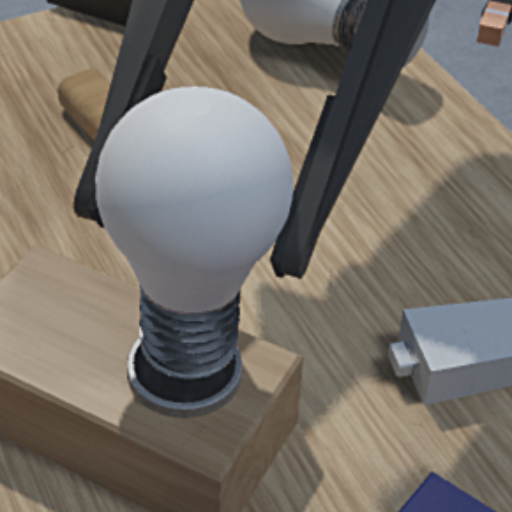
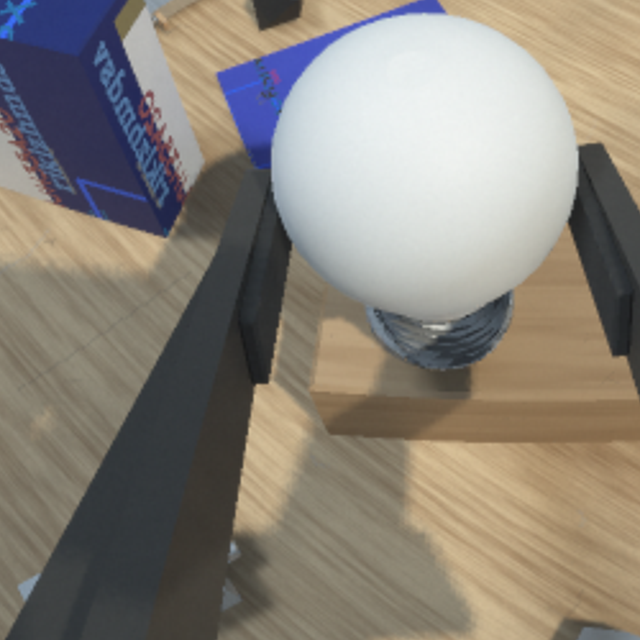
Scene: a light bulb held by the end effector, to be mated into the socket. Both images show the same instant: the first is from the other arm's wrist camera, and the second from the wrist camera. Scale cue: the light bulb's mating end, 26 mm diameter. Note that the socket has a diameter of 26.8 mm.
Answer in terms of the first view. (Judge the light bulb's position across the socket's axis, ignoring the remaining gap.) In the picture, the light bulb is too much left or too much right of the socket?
Too much right
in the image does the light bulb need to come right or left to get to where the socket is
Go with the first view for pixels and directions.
left
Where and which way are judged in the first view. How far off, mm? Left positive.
-1 mm
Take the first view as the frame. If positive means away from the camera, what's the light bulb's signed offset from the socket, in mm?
+5 mm
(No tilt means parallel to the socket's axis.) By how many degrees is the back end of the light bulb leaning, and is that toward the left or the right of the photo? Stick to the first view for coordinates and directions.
2°, toward the right.
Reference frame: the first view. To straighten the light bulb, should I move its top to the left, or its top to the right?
Top to the left
